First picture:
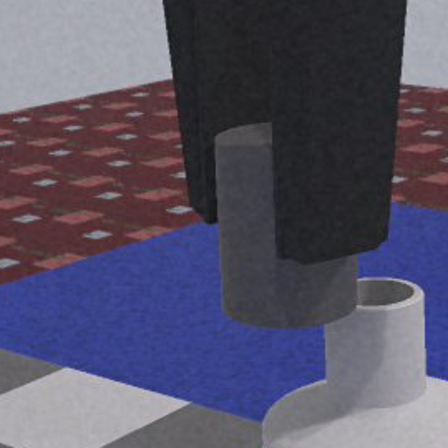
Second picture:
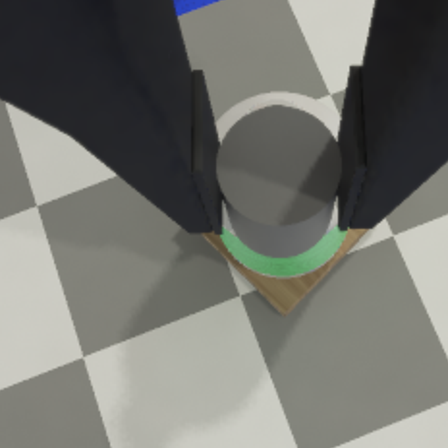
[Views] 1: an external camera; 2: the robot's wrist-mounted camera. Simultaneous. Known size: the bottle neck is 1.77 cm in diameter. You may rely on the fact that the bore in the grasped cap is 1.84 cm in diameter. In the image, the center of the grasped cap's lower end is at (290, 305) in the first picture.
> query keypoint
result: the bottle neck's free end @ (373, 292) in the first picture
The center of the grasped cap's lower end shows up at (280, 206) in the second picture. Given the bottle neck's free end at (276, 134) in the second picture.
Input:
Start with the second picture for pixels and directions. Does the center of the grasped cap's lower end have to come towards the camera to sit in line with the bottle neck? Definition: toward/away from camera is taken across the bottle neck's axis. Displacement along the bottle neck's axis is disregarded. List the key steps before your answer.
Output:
The second picture: leading end at (280, 206), bottle neck at (276, 134)
The first picture: leading end at (290, 305), bottle neck at (373, 292)
Let g be the gap along the axis, d the offset away from the second picture's camera, and s the offset to the right in the second picture
s ≈ -0.6 mm
In the second picture it looks -15.6 mm out along the axis: 0.35 g + 0.94 d = -15.6
In the first picture it looks -1.7 mm out along the axis: 0.95 g + 0.19 d - 0.25 s = -1.7
Solving: g = 1.5 mm, d = -17.1 mm
Answer: no
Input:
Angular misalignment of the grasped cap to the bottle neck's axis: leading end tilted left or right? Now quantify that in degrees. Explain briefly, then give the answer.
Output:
Leading end at (280, 206)
20 mm back along its center line: (279, 179)
If it were straight, that would be at (277, 179)
The difference has a component of 1.8 px right
At about 5.16 px/mm, that's 1.8 / 5.16 = 0.3 mm
Its upper end leans asin(0.3 / 20) = 1° that way, so its leading end points left
Answer: left, 1°
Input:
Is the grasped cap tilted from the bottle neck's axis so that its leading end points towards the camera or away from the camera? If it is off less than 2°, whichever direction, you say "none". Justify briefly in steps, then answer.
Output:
Leading end at (280, 206)
20 mm back along its center line: (279, 179)
If it were straight, that would be at (277, 179)
The difference has a component of 0.2 px towards the camera
At about 4.95 px/mm, that's 0.2 / 4.95 = 0.0 mm
Its upper end leans asin(0.0 / 20) = 0° that way
Answer: none
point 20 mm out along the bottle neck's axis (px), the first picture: (369, 181)
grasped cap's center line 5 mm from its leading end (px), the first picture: (289, 276)
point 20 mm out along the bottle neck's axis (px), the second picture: (273, 99)
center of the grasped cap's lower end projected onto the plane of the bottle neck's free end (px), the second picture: (280, 208)
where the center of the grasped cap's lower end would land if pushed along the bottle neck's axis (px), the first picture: (290, 313)
